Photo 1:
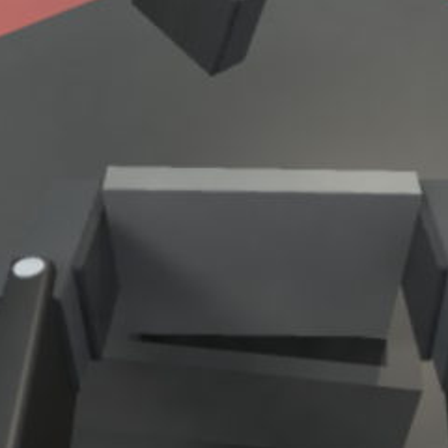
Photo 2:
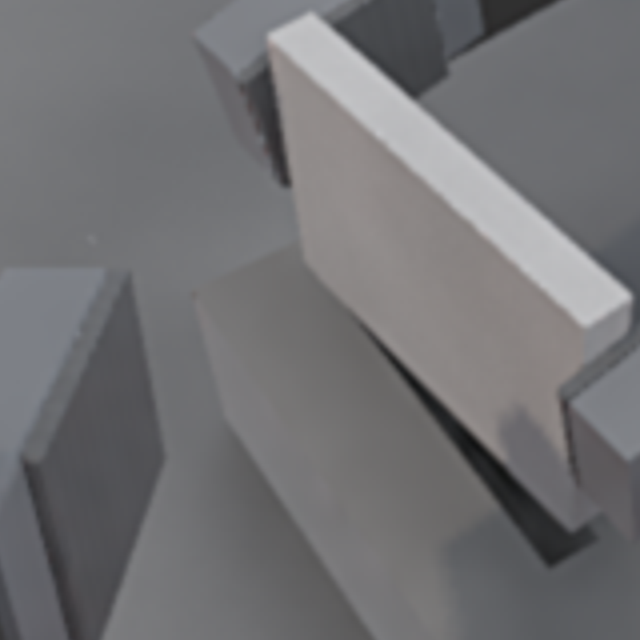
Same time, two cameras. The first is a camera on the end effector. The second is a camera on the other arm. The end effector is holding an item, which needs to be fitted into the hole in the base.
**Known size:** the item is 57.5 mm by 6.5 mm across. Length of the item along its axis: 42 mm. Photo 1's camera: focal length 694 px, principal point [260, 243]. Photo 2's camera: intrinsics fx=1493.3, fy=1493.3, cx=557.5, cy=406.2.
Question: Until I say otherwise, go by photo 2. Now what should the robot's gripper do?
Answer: Turn the item 6° clockwise, as seen from its top. Then slide it straight in.
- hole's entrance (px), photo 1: [258, 339]
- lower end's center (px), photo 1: [258, 324]
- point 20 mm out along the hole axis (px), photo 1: [260, 280]
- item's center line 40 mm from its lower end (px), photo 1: [262, 186]
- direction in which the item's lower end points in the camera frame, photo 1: [-0.02, 0.71, 0.70]
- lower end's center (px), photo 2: [449, 378]
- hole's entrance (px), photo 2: [452, 398]
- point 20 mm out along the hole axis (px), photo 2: [447, 306]
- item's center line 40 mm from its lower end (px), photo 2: [438, 167]
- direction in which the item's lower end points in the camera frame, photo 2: [-0.03, 0.58, 0.82]
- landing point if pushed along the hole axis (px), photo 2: [451, 400]
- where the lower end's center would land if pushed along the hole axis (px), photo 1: [257, 338]
